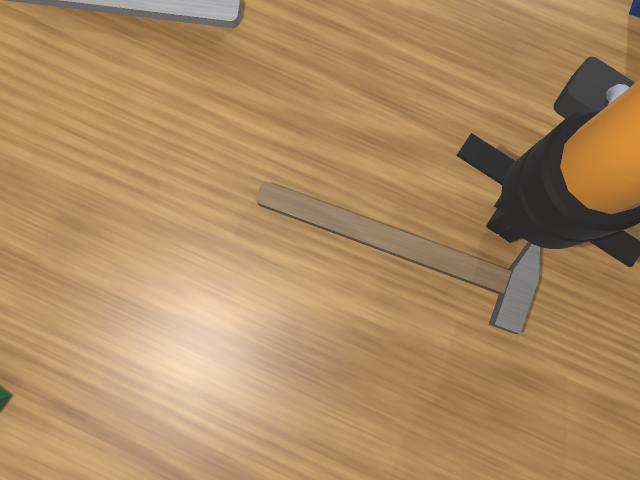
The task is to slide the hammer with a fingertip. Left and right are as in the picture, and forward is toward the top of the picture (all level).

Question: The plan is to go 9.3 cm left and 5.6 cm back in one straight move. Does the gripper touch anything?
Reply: Yes
